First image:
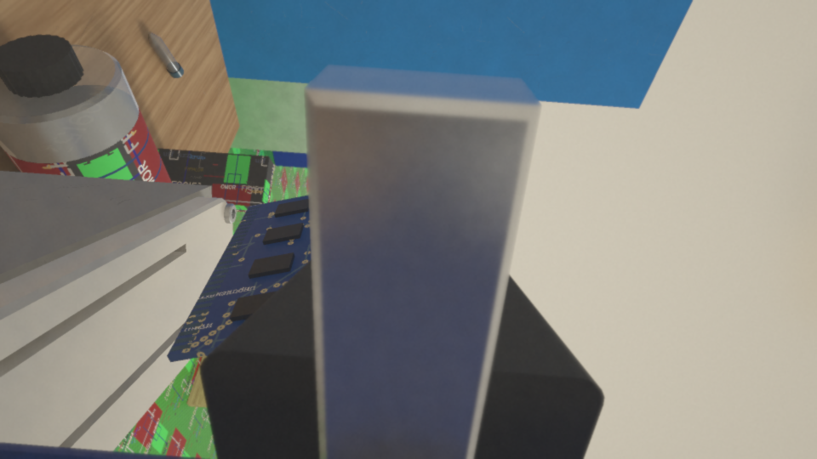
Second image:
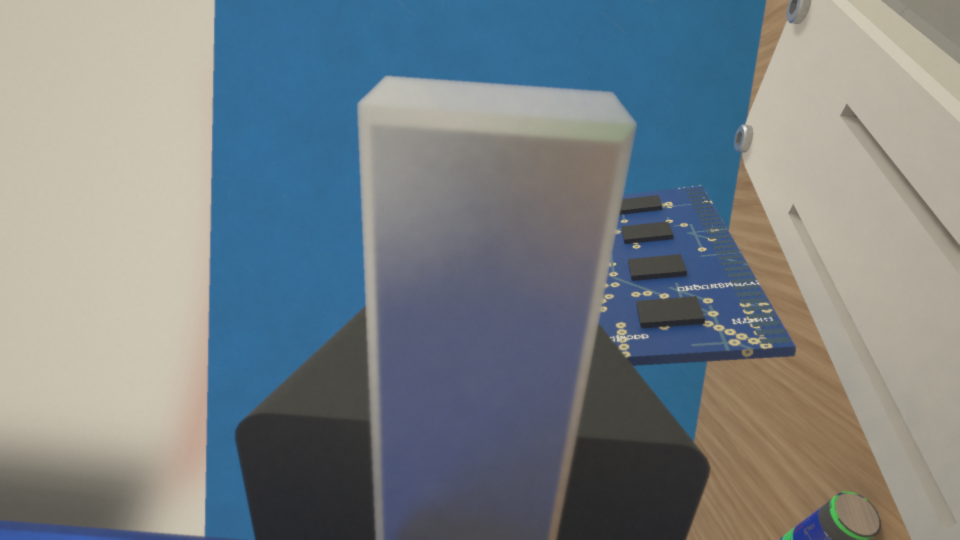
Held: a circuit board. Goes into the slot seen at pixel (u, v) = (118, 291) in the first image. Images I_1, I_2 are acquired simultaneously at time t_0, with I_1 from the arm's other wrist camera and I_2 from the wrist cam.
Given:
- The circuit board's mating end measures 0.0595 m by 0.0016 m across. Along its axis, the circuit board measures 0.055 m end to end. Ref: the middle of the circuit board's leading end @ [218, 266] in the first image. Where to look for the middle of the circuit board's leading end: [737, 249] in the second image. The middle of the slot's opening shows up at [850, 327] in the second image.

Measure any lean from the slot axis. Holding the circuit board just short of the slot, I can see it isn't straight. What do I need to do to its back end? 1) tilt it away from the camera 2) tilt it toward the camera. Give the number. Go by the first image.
1

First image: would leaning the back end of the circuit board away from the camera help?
yes

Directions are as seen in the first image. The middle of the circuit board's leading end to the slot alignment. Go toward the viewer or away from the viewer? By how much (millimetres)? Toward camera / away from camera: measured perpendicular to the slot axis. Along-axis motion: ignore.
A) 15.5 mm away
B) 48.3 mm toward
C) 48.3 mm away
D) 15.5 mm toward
D

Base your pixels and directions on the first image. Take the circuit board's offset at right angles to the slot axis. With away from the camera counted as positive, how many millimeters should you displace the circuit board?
-15.5 mm

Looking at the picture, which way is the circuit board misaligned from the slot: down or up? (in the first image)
Up

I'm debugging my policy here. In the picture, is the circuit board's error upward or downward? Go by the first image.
Upward

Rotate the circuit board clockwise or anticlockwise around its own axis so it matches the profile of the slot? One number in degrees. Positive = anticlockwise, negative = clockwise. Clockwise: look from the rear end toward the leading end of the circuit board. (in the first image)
-15

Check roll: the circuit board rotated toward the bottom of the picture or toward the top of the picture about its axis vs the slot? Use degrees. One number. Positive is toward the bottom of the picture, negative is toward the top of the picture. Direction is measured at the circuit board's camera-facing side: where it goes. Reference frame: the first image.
+15

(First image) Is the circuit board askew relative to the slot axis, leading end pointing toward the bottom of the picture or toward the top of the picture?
Down

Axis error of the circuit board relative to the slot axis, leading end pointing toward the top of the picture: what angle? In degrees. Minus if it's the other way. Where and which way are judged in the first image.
-14
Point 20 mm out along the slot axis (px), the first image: [222, 298]
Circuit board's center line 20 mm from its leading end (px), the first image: [303, 250]
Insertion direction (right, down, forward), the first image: [-1.00, -0.07, -0.02]
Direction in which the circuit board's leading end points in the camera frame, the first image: [-0.98, 0.18, 0.05]
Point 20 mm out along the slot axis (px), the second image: [718, 314]
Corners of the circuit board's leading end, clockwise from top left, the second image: [703, 186], [794, 342], [793, 351], [703, 193]
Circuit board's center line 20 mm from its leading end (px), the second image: [620, 260]
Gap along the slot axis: 13.0 mm
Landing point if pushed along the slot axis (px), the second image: [812, 256]
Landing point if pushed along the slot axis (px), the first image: [160, 262]
